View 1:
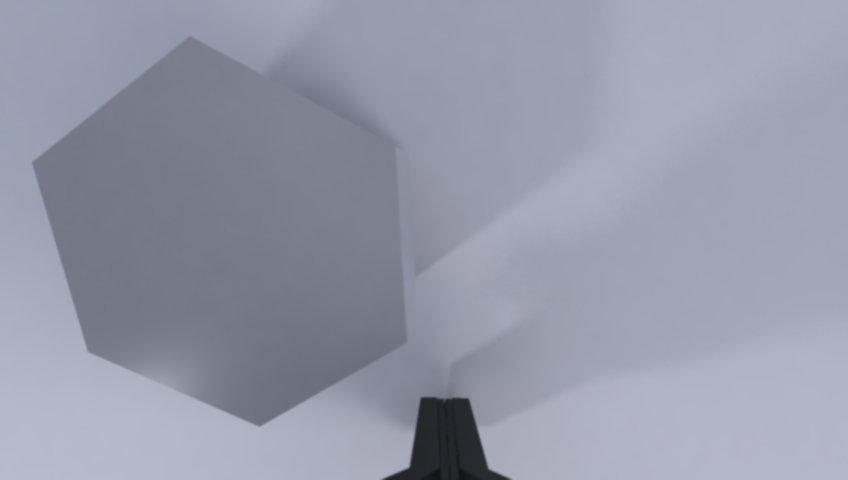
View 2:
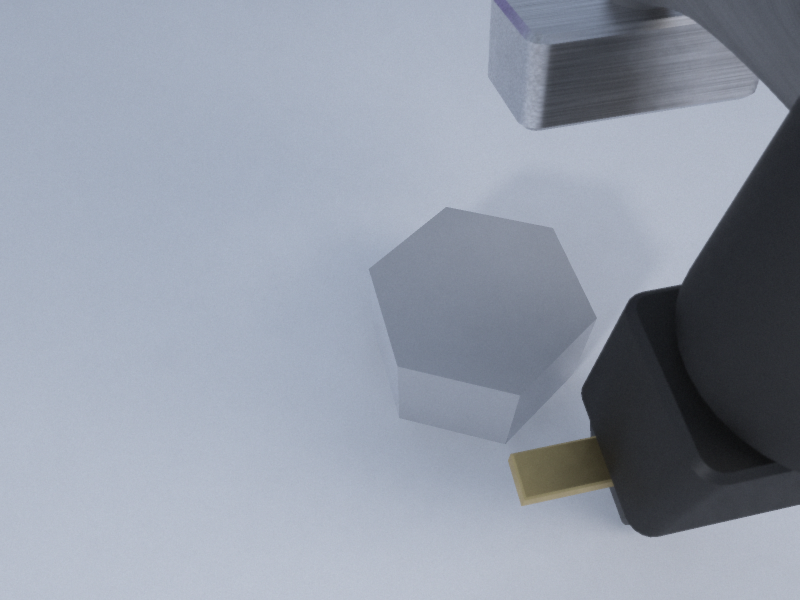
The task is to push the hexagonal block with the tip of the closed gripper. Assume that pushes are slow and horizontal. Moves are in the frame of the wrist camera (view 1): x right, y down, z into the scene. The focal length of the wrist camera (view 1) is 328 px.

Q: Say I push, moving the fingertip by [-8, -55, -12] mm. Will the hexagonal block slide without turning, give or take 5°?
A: No.

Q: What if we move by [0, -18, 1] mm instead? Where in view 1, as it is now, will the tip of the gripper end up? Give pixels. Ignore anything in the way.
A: [443, 366]

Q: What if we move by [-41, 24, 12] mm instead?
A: [323, 477]
